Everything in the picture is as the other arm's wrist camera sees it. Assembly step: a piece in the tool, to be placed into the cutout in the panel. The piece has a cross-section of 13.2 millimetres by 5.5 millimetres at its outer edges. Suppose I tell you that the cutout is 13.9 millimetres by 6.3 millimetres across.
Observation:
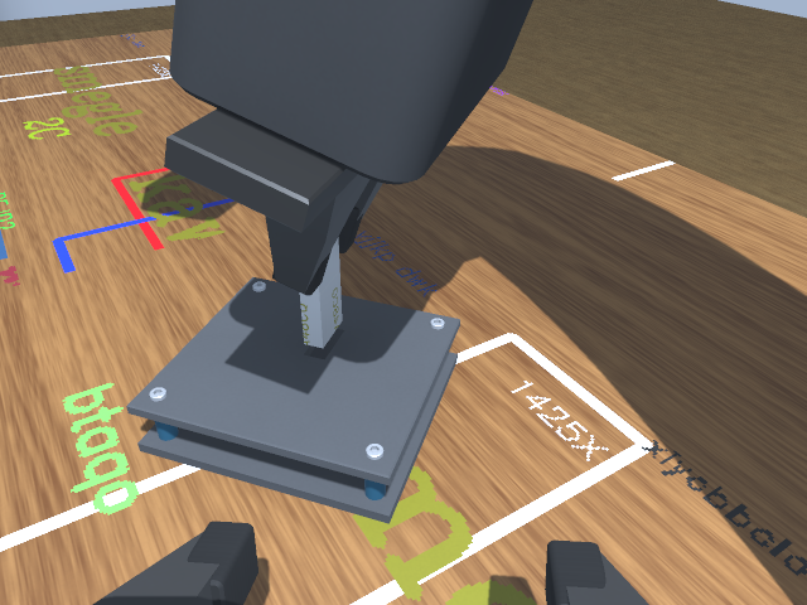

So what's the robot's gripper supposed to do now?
It's lined up and straight, so guide it straight in.
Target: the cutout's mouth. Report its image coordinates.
[324, 342]
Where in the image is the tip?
[323, 332]
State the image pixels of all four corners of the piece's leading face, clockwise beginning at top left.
[324, 317], [342, 320], [323, 348], [304, 344]
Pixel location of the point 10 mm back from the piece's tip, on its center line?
[321, 302]
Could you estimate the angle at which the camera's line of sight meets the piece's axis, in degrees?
53°
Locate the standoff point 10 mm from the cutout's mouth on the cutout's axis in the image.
[322, 313]
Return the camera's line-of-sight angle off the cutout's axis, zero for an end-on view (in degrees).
52°
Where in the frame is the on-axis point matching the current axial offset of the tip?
[323, 331]
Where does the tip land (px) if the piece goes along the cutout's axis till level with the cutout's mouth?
[324, 342]
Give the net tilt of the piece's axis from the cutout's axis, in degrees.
0°
